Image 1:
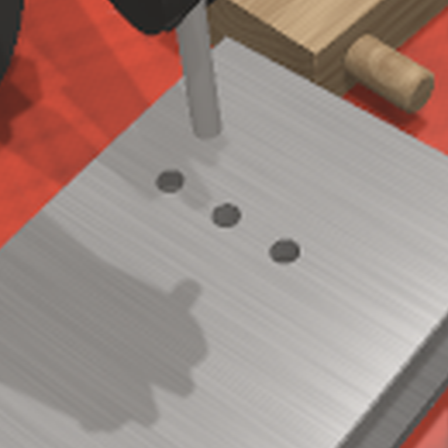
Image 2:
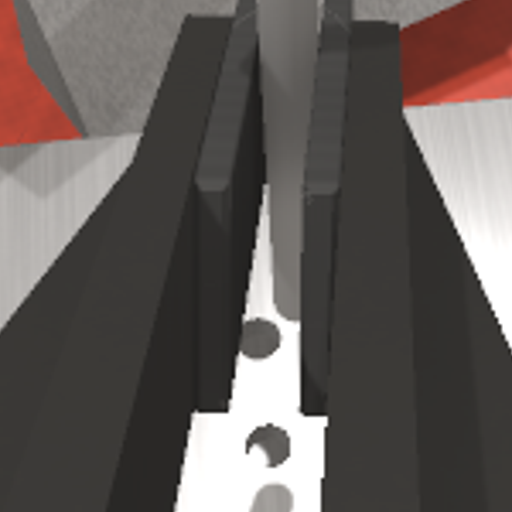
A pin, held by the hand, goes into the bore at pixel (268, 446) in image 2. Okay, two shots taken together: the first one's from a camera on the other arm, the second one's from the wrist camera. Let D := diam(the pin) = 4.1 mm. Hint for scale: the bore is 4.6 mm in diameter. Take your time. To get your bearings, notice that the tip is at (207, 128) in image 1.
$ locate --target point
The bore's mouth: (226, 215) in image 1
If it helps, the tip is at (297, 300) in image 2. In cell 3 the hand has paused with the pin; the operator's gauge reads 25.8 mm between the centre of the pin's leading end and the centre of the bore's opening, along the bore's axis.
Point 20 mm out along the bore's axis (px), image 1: (212, 131)
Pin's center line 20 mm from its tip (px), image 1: (191, 25)
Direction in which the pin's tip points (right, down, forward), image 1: [-0.03, 0.66, 0.75]
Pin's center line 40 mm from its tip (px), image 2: (289, 45)
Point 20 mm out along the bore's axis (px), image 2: (262, 362)
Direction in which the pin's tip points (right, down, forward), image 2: [-0.04, 0.58, 0.81]
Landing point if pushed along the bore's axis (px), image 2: (300, 415)
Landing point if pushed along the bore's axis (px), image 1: (225, 239)

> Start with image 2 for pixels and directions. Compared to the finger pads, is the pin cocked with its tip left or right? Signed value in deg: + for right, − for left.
0

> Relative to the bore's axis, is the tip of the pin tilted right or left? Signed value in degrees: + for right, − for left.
0

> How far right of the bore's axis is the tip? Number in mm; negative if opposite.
3

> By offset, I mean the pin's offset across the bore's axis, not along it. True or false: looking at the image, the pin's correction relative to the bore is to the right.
False

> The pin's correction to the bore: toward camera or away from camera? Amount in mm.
Toward camera, 3 mm.

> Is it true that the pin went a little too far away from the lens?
Yes

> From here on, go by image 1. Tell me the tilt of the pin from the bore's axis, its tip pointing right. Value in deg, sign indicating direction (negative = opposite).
0
